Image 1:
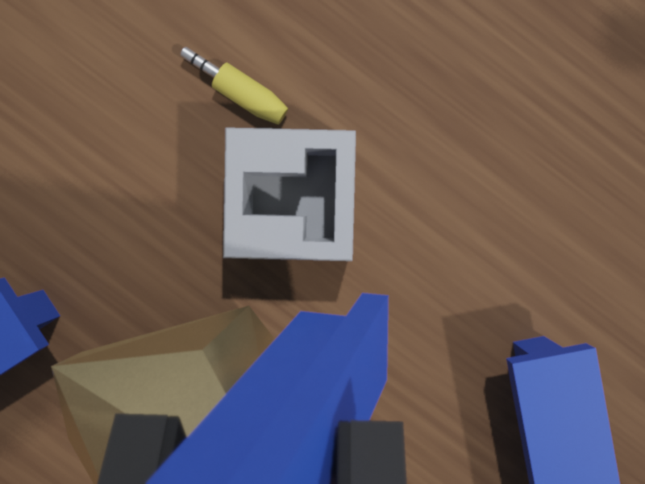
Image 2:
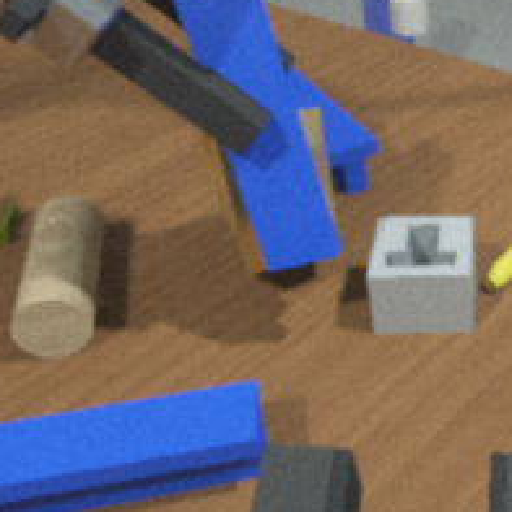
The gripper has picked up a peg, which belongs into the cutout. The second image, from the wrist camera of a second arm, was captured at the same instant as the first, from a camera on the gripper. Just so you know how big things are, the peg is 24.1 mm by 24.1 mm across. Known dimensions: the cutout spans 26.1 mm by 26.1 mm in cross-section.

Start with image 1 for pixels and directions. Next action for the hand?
Tilt the peg's tail end 16° to the right and 12° toward the top of the picture, pivoting on its tip. Shift the peg 15.1 mm to the left and 37.3 mm toward the top of the picture. Then slide it straight in.
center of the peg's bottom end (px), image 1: (343, 333)
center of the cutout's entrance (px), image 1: (289, 194)
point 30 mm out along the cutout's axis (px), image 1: (280, 191)
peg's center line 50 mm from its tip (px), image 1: (275, 434)
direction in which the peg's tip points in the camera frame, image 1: [0.29, -0.26, 0.92]
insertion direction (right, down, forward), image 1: [0.02, -0.05, 1.00]
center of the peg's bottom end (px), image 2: (311, 251)
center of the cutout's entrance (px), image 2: (422, 244)
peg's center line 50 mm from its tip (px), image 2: (265, 113)
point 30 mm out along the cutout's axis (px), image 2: (416, 175)
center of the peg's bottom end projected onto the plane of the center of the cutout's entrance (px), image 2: (314, 272)
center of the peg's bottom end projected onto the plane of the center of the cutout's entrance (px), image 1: (342, 326)
